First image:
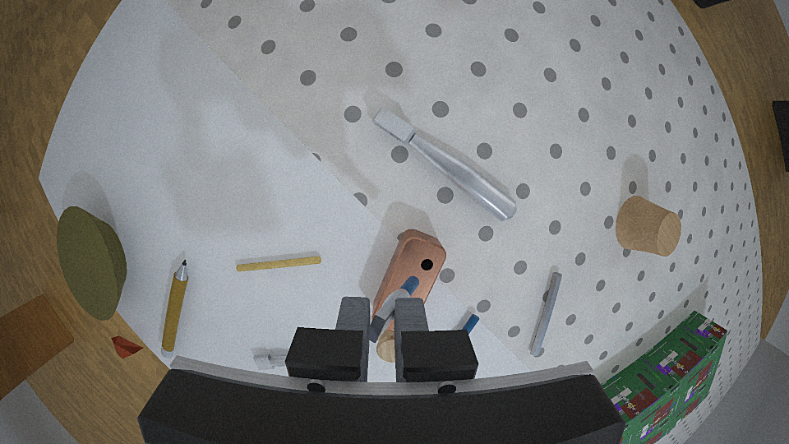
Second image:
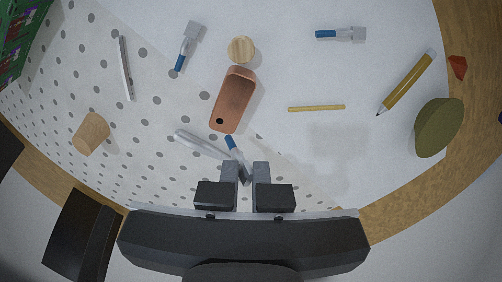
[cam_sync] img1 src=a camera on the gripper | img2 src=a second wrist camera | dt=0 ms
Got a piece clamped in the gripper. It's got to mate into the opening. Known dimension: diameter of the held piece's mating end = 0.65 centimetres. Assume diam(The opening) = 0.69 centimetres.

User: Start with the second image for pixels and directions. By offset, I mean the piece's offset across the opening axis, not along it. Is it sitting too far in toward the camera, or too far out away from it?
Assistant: Too far in toward the camera
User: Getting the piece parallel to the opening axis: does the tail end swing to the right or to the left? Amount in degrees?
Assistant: 22 degrees left
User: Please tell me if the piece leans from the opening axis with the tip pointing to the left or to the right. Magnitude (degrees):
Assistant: 22 degrees left
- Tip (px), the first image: (413, 281)
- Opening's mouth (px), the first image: (427, 264)
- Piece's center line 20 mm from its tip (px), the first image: (400, 298)
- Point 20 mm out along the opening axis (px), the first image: (432, 277)
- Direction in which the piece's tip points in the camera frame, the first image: [0.35, -0.20, 0.92]
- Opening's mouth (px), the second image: (219, 121)
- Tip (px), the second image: (227, 137)
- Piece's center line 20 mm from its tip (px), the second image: (235, 153)
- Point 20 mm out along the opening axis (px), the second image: (216, 134)
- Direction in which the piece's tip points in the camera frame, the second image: [-0.38, -0.62, 0.69]
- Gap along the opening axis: 24 mm
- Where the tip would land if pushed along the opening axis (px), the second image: (230, 121)
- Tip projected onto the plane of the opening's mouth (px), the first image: (409, 265)
